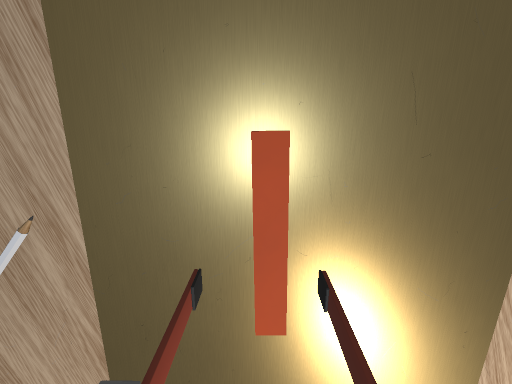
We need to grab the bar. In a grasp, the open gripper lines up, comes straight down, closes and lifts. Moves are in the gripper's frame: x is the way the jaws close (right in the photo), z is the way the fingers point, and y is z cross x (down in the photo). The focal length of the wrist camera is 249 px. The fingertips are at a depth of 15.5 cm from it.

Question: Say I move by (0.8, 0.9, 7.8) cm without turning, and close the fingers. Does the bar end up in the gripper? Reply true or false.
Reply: true

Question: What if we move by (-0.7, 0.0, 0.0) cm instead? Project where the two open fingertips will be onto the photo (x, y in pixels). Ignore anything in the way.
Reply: (190, 279) and (306, 280)

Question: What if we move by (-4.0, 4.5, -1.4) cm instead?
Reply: (136, 354) and (252, 356)

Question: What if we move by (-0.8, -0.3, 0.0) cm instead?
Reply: (189, 275) and (305, 276)

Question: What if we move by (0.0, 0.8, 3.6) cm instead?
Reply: (213, 260) and (306, 261)
